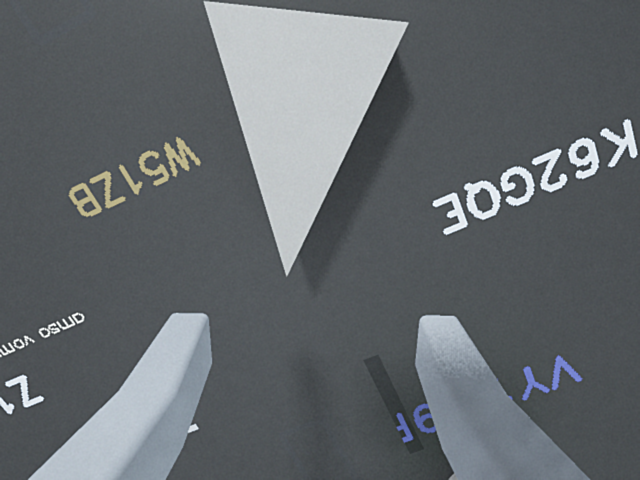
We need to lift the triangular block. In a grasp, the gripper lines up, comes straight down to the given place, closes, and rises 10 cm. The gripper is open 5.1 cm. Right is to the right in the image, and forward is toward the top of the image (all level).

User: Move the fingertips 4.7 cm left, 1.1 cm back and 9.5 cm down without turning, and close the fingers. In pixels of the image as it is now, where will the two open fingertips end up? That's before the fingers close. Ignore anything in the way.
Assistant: [150, 242] and [266, 243]

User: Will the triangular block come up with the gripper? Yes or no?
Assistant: No
